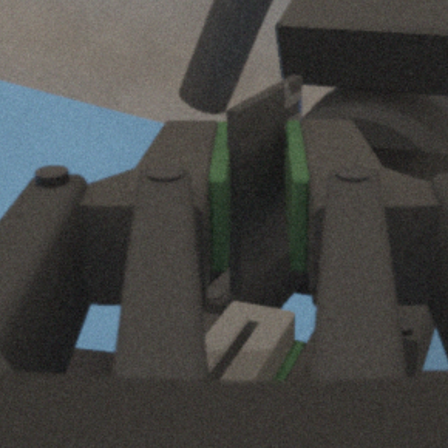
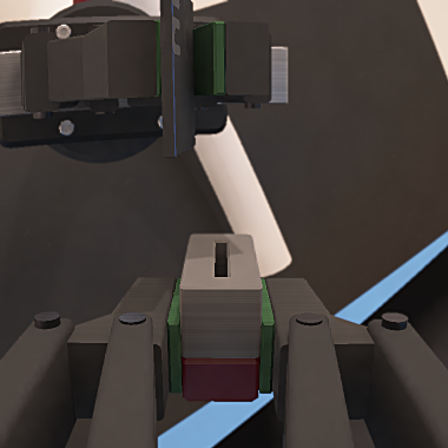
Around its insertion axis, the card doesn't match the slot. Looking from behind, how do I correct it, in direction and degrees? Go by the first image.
Counter-clockwise by 6.3°
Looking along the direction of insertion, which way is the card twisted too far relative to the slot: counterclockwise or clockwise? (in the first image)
clockwise
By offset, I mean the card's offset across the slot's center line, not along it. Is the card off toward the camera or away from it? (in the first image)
toward
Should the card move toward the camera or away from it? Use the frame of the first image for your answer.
away
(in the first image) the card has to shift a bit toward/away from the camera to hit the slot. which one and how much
away, 5 mm
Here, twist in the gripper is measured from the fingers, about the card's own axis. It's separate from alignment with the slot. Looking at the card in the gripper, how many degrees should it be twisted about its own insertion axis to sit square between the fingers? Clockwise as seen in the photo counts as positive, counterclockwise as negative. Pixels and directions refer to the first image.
-26.4°
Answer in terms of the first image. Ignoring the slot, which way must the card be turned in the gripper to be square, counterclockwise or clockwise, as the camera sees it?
It must be turned counterclockwise in the gripper.
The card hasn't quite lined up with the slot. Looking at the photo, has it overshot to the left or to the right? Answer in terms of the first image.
It has overshot to the right.
